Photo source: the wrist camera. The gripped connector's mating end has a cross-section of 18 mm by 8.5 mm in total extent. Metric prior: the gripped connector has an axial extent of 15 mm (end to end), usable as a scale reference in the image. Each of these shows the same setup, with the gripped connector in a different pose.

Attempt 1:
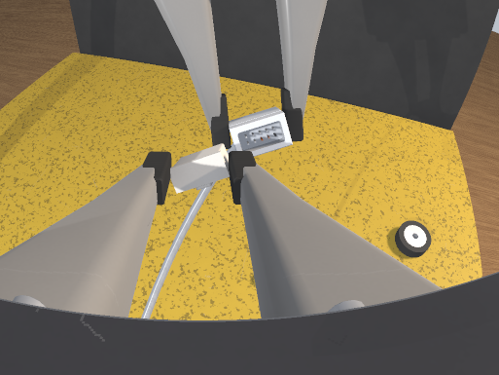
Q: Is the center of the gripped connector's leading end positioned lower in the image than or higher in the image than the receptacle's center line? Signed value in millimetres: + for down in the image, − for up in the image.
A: 6.8
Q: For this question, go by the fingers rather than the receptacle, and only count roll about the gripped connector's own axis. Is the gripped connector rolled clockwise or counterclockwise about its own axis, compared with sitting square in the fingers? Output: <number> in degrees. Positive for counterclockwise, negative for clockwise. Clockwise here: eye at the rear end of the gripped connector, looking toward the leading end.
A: 20.9
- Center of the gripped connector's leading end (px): (205,160)
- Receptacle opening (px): (261,137)
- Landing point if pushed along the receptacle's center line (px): (206,152)

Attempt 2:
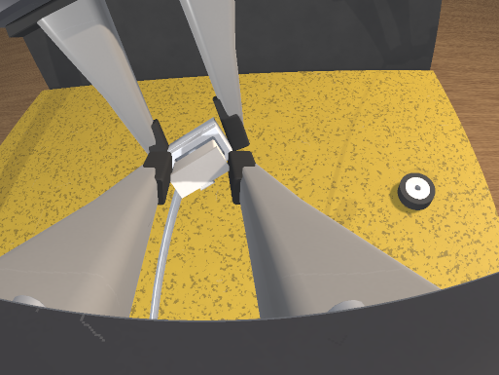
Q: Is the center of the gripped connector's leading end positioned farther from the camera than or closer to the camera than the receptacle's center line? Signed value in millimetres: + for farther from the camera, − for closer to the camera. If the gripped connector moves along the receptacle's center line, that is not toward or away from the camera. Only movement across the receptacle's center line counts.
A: 0.0
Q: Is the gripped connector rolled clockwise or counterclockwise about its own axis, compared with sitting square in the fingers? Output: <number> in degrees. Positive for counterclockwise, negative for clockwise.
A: 31.4
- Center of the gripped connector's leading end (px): (199,160)
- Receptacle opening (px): (199,157)
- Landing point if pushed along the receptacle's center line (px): (199,157)

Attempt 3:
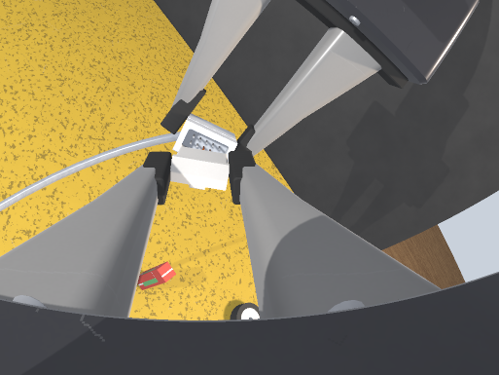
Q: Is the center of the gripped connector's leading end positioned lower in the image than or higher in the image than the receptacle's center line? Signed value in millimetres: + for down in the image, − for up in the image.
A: 2.0
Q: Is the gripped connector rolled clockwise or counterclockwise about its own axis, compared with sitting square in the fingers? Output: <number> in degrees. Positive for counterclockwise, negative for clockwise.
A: -9.5
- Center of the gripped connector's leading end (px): (202,160)
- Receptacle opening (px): (204,147)
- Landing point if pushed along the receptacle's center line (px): (203,151)

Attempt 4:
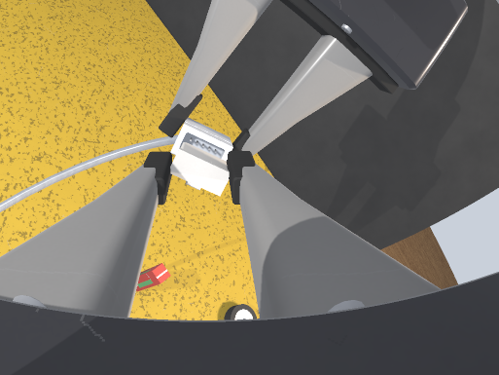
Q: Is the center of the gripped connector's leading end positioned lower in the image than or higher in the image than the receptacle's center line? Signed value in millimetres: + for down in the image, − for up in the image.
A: -0.1
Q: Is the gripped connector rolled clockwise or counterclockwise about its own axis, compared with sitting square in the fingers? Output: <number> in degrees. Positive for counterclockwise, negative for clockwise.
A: -26.4
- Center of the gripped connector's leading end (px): (200,161)
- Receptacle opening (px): (201,150)
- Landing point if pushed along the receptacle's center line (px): (201,150)

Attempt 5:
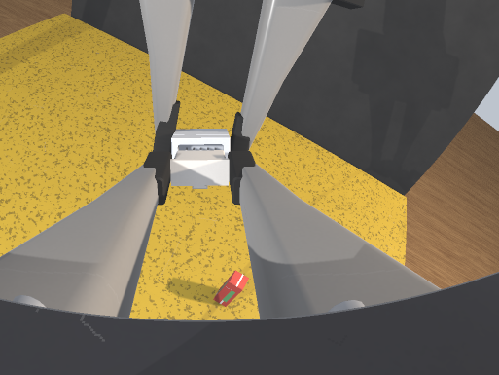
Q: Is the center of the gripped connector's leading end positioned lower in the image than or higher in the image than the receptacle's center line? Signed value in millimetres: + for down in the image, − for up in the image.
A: 0.0
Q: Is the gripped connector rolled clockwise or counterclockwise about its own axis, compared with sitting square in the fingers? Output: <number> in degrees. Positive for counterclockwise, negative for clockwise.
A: 0.0
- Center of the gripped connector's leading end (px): (200,161)
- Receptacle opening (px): (200,155)
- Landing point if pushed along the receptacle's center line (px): (200,155)

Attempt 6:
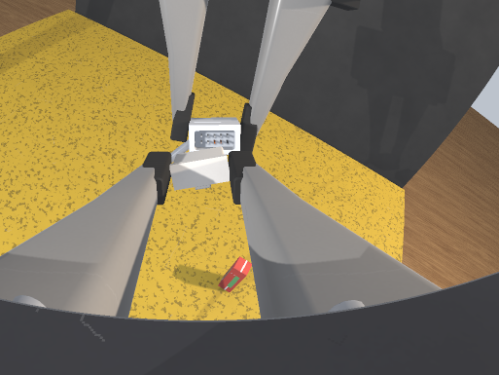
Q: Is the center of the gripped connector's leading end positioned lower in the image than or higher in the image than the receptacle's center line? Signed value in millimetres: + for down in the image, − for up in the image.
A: 2.0
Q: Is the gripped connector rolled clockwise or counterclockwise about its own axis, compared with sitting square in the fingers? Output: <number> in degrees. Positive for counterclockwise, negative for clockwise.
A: 9.6
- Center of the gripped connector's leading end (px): (200,160)
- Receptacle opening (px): (214,140)
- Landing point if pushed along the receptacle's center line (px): (201,144)

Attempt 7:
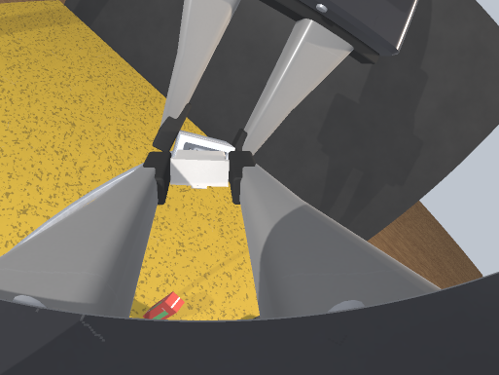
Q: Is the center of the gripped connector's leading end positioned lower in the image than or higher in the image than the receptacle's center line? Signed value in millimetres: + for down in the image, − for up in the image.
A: -0.6
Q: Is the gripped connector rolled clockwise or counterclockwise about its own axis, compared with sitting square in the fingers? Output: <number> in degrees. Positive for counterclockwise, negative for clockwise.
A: -2.7
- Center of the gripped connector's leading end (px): (200,161)
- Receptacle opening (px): (203,157)
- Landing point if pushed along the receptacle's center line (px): (197,156)

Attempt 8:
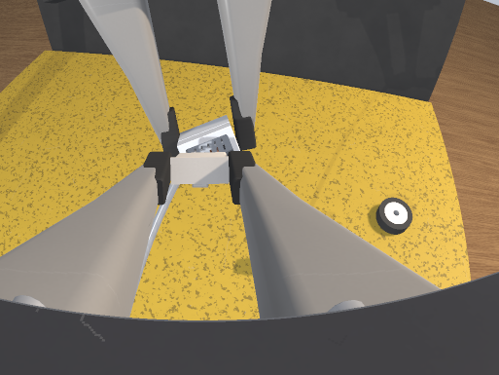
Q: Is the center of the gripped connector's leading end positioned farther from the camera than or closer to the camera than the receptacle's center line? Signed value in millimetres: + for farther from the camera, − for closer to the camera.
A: 0.9
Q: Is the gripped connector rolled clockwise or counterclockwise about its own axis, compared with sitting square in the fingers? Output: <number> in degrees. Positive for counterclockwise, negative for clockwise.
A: 1.0
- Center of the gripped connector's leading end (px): (202,163)
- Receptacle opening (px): (209,151)
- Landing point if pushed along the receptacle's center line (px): (202,154)
